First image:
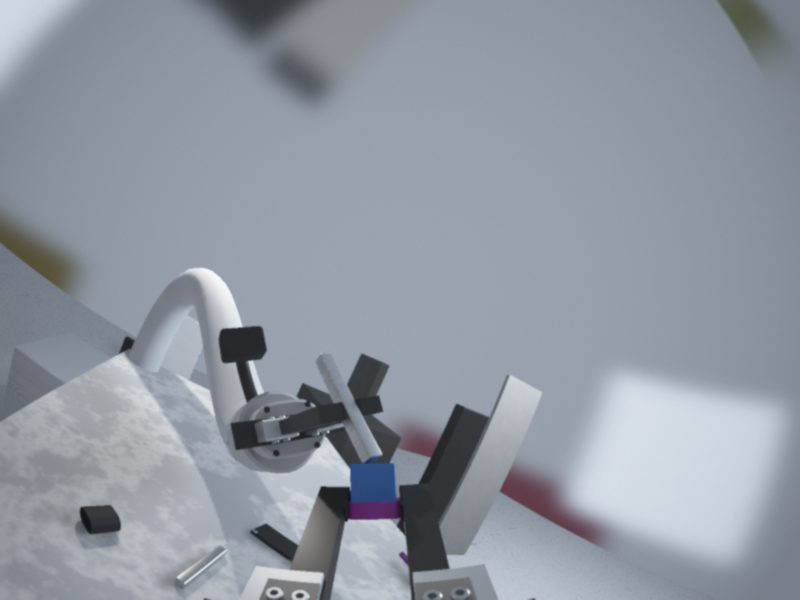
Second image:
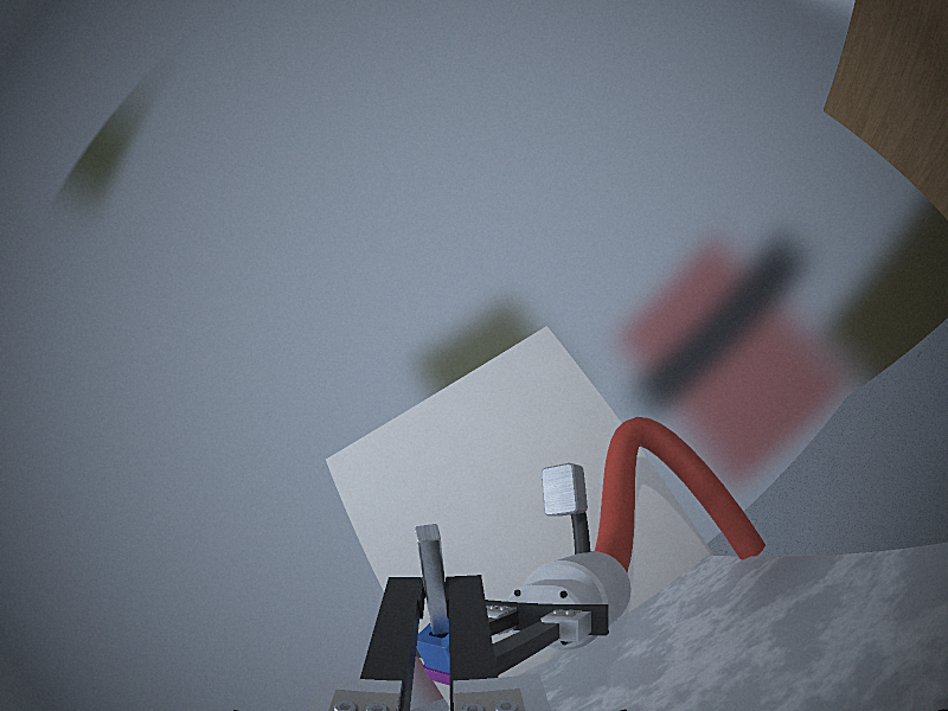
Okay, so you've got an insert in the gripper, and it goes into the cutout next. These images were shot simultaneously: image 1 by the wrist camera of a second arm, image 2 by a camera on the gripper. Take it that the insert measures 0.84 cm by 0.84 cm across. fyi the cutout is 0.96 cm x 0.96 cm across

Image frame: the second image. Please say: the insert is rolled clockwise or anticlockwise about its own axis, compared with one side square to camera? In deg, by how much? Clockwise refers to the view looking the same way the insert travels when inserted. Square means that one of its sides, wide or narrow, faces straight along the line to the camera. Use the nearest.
Hard to tell from this view: probably between 20° clockwise and 9° anticlockwise. I'd look again from closer, or from another side.
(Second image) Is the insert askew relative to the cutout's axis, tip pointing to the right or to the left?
Left
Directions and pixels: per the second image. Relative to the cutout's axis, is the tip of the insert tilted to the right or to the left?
Left
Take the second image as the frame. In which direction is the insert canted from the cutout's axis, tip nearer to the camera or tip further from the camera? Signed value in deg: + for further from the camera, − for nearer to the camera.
+26
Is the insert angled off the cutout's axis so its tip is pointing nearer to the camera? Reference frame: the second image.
No
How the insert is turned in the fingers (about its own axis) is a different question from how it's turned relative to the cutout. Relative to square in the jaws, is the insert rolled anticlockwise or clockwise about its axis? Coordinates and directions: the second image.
Anticlockwise
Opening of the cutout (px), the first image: (373, 464)
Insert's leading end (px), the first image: (372, 459)
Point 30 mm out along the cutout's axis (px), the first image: (371, 406)
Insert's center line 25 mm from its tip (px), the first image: (352, 418)
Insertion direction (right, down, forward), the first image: [0.06, 0.88, -0.47]
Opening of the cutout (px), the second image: (441, 630)
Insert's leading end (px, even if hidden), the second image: (440, 626)
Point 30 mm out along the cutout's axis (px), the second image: (420, 580)
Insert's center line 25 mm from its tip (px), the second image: (436, 598)
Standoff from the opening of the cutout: 2.2 mm
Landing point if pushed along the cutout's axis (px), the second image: (442, 630)
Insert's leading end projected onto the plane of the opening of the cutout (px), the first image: (373, 464)
